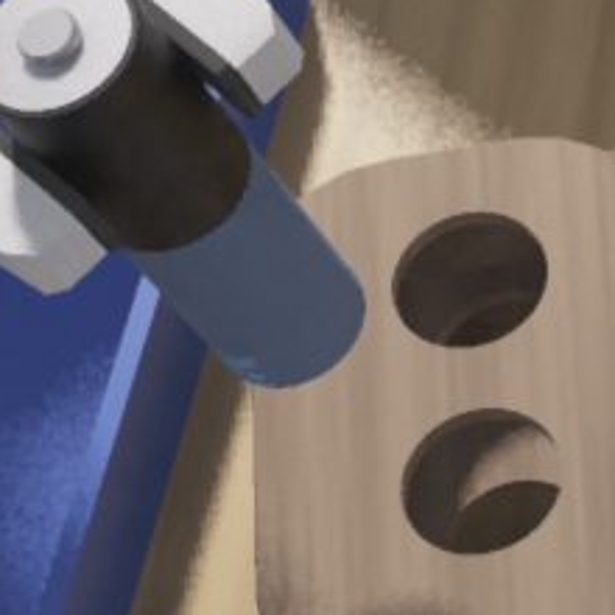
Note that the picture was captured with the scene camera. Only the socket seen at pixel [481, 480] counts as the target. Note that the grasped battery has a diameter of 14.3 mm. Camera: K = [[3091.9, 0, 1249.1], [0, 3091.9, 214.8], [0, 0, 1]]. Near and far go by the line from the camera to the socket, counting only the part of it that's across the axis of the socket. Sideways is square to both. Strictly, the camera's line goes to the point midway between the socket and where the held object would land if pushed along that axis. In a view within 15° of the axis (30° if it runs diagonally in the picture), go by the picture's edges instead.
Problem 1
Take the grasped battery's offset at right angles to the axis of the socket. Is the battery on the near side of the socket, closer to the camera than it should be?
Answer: No
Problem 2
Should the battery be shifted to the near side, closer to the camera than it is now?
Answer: Yes
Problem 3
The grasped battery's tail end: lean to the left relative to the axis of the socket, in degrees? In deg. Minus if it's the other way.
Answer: 6
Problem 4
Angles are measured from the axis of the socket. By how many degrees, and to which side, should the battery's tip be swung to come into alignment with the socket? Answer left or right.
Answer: 6 degrees, left
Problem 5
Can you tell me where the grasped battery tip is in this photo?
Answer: (293, 321)
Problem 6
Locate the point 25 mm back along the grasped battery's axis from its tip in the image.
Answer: (182, 192)
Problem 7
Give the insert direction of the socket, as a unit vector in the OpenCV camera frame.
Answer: [0.01, 0.50, 0.87]
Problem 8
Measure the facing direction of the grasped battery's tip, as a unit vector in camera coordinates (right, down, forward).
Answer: [0.12, 0.48, 0.87]
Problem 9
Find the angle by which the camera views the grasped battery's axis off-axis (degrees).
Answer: 36
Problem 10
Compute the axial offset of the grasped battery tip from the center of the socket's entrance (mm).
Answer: 23.6
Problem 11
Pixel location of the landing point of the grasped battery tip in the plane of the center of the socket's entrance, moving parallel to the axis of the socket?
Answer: (359, 431)
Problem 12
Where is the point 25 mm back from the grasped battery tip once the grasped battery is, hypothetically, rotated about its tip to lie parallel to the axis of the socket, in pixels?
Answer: (212, 187)
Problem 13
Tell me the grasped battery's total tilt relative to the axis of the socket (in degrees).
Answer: 6
